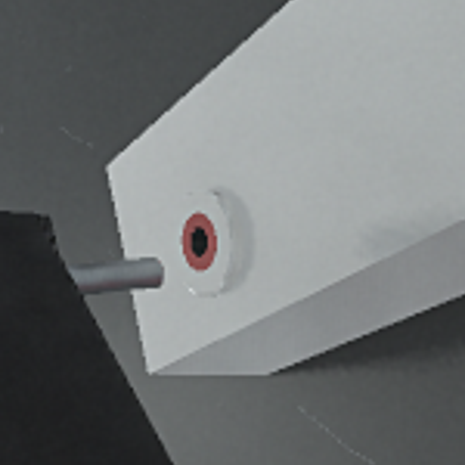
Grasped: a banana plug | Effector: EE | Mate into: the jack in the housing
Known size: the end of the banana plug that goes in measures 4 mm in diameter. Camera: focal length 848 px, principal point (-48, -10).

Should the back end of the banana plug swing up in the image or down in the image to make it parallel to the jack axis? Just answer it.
up

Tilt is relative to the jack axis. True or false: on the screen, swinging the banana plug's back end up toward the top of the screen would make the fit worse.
False

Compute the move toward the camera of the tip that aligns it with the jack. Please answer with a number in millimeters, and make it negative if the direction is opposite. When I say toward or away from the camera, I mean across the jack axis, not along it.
-8.6

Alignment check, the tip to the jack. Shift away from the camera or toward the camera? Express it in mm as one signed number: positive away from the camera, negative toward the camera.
8.6
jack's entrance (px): (199, 241)
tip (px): (159, 271)
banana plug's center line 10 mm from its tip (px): (91, 278)
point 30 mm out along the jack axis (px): (17, 229)
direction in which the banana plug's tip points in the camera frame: [0.96, 0.00, 0.26]
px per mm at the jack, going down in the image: 6.9
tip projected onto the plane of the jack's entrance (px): (237, 276)
